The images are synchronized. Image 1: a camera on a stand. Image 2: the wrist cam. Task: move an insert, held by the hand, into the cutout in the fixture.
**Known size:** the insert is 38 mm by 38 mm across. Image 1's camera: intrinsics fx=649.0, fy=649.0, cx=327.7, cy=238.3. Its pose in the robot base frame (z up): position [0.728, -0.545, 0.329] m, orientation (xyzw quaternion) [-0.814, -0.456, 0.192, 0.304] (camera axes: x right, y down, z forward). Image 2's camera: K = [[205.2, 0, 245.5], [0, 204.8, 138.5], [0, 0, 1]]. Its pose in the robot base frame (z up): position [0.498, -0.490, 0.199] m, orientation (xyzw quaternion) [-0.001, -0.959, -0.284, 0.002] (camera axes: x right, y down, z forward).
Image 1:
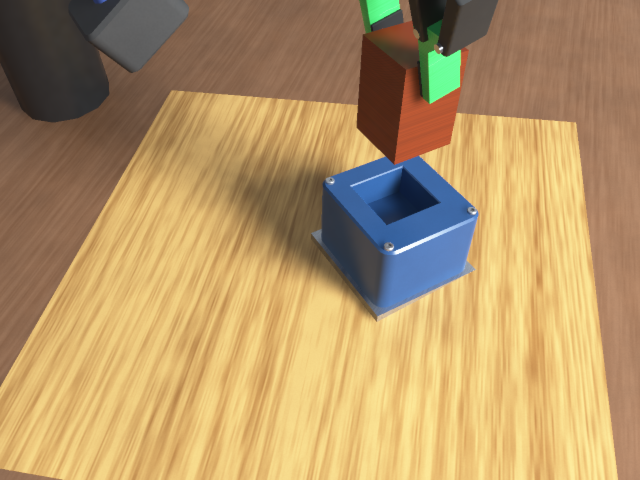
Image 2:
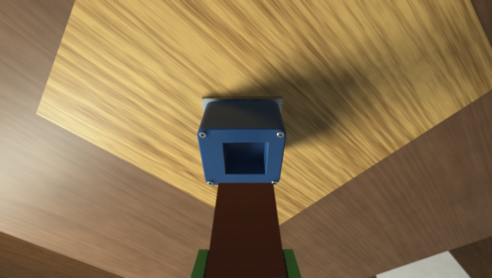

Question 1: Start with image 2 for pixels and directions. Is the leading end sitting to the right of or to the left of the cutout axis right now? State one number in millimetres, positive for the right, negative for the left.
0.1
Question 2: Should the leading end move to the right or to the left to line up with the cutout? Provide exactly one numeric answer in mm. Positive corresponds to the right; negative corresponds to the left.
-0.1
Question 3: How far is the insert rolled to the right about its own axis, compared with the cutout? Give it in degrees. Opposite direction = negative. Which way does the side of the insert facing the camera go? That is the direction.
0
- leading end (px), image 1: [402, 135]
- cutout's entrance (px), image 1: [395, 194]
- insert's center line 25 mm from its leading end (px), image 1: [407, 97]
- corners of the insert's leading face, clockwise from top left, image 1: [356, 127], [410, 109], [450, 143], [394, 164]
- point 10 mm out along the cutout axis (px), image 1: [396, 181]
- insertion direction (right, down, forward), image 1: [-0.03, 0.70, 0.72]
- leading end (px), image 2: [245, 199]
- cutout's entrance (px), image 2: [245, 159]
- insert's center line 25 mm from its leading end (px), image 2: [245, 231]
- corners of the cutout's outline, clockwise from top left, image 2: [223, 143], [267, 143], [265, 174], [225, 174]
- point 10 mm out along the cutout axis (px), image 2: [245, 167]
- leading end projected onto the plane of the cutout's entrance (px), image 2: [245, 159]
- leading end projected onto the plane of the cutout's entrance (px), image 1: [394, 193]
